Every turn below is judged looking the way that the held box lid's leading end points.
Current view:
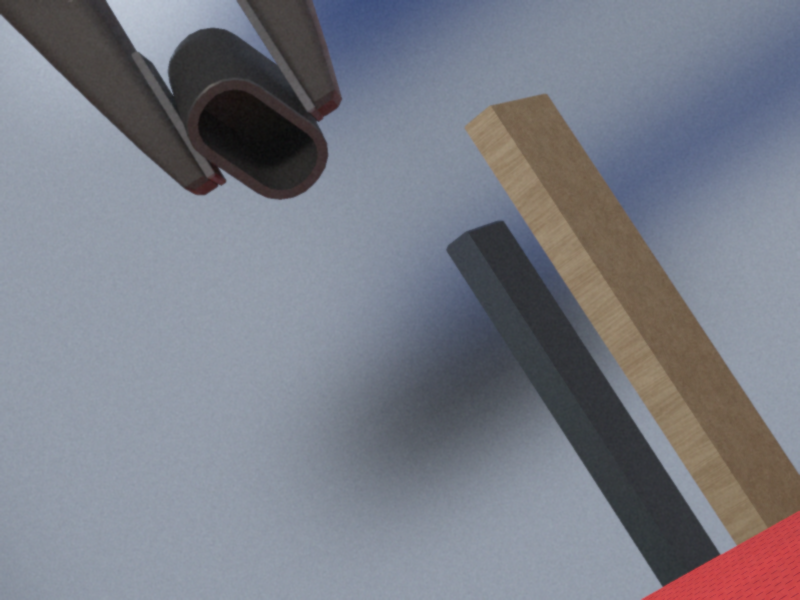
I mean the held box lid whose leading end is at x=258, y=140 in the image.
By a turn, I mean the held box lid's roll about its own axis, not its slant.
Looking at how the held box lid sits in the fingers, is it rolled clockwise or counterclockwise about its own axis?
clockwise
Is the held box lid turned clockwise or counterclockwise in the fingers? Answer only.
clockwise
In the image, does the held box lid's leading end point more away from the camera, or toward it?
toward
